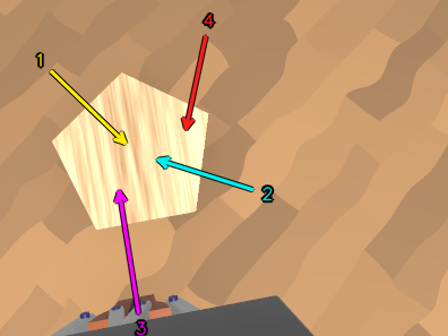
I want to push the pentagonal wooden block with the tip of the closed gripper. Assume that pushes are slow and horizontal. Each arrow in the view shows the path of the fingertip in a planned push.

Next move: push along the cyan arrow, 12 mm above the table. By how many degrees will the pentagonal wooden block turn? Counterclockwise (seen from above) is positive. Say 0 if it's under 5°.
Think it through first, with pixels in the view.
The push goes from (252, 189) to (158, 159).
In the view, it goes mostly left.
The center of mass is at (137, 154).
The push's line passes through the center of mass.
Pushing left, through the center of mass, slides it with almost no turn.
Answer: 0
